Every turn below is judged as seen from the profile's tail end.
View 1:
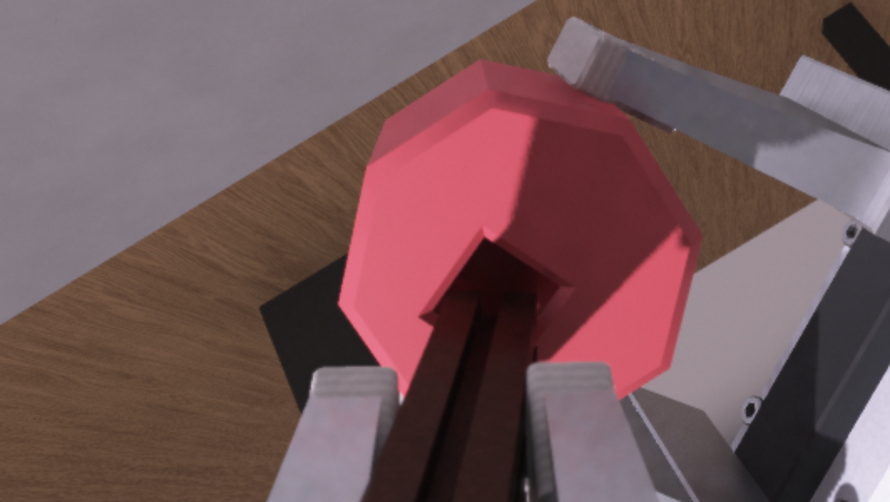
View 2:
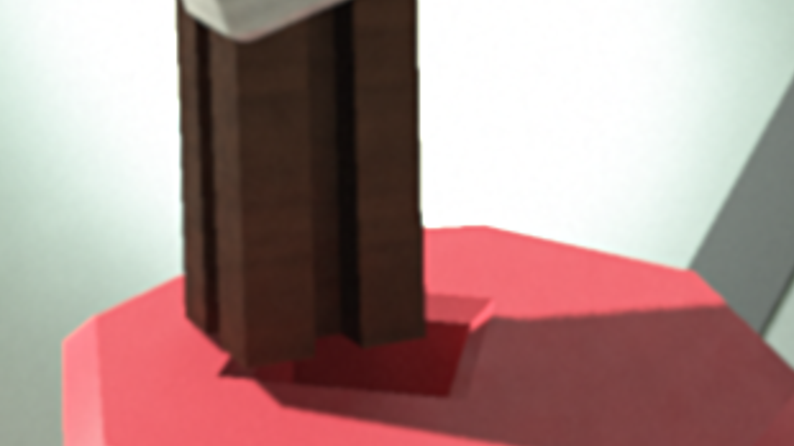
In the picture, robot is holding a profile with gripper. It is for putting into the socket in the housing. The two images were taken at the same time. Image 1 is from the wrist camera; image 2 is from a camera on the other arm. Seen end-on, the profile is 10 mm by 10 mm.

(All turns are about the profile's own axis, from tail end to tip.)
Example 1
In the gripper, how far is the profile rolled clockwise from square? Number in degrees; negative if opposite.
0
